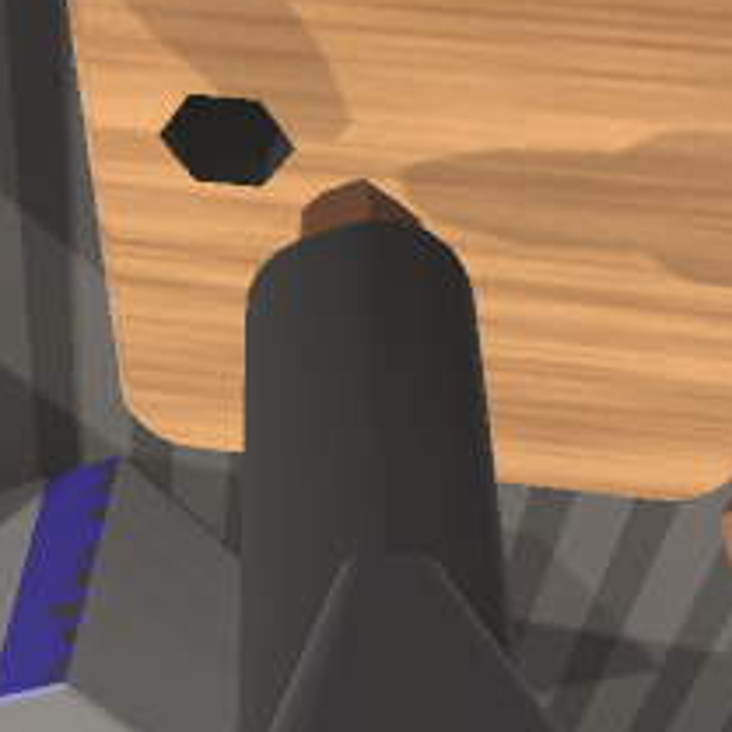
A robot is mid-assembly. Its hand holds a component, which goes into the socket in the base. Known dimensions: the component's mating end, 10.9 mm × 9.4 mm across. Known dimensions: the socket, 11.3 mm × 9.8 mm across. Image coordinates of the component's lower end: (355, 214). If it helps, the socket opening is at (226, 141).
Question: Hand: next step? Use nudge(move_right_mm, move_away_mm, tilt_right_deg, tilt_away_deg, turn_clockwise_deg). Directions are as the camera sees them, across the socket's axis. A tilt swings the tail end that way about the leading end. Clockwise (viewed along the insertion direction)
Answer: nudge(-11.3, -1.4, -7, 13, 23)
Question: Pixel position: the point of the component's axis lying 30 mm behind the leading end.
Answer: (367, 471)
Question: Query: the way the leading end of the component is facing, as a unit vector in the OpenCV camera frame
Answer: [0.02, -0.71, 0.71]
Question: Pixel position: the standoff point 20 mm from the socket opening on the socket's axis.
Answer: (182, 334)
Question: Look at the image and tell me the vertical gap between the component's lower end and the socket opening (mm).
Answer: 3.6 mm
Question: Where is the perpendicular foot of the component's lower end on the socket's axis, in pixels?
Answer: (219, 174)
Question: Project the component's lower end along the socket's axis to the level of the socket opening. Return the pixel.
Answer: (361, 181)
